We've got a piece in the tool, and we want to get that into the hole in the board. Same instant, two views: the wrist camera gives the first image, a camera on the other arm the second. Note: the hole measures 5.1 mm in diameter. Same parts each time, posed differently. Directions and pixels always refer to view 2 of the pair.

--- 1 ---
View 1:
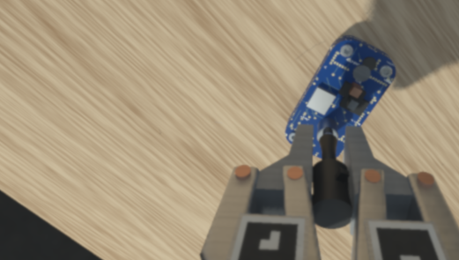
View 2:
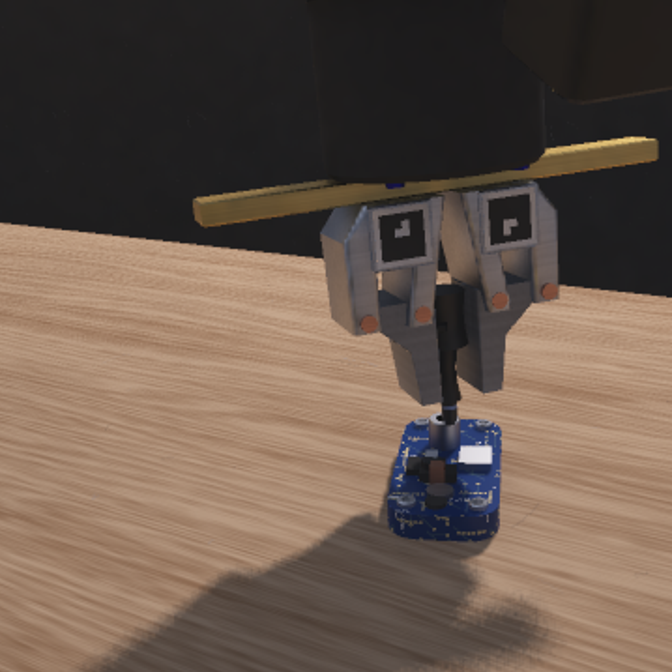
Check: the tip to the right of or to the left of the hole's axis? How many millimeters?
1.8 mm right
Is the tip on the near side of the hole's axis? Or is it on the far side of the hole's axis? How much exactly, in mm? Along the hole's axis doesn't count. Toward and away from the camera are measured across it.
3.9 mm to the near side

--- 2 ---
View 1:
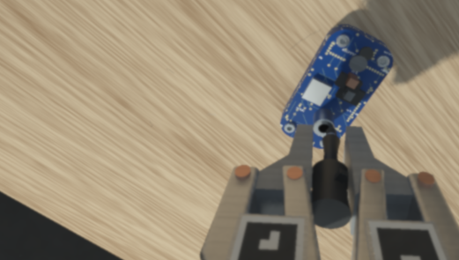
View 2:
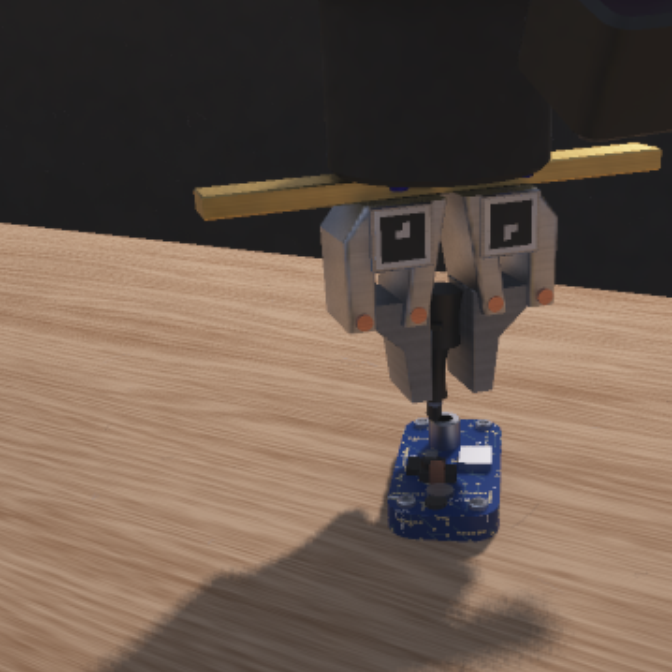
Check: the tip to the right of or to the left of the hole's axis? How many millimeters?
3.1 mm left
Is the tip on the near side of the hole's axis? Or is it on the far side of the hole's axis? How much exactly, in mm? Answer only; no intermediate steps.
1.1 mm to the near side

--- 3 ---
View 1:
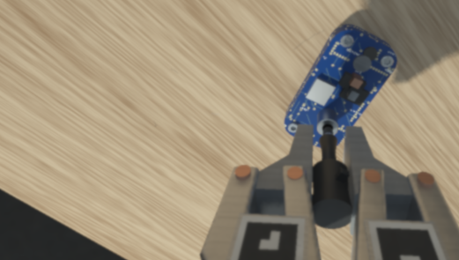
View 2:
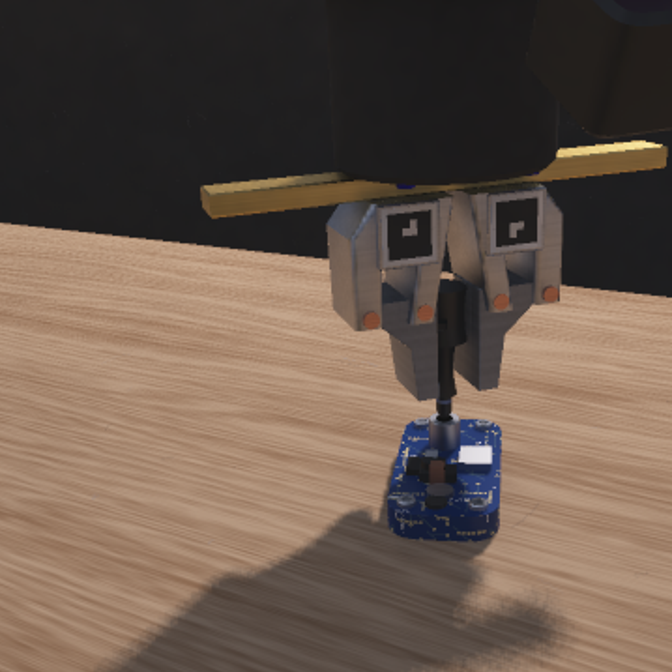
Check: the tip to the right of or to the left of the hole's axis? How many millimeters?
0.0 mm
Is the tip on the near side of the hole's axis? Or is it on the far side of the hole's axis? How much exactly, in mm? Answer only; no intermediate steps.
0.0 mm
